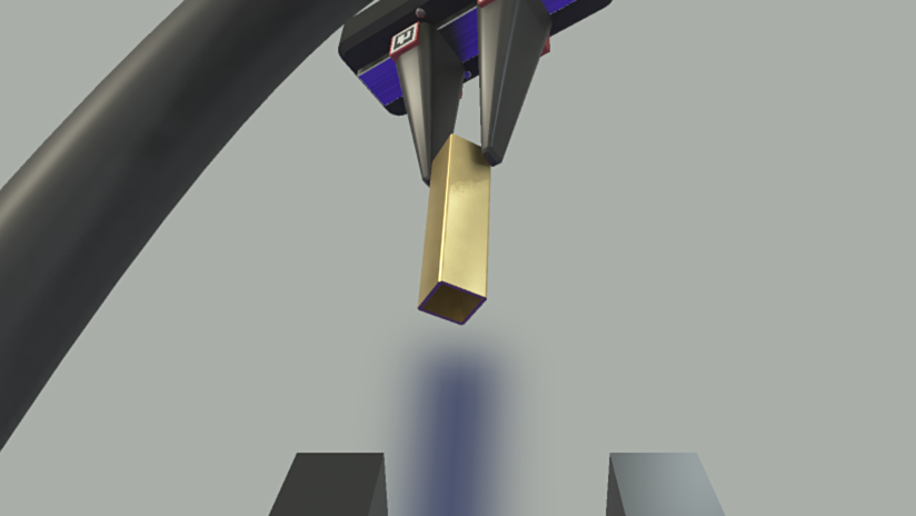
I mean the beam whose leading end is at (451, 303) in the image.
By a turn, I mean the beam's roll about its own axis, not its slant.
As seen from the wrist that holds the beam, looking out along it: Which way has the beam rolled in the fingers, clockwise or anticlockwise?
clockwise
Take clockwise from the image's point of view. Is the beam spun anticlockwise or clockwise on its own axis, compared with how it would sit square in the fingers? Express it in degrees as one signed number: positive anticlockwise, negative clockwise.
+28
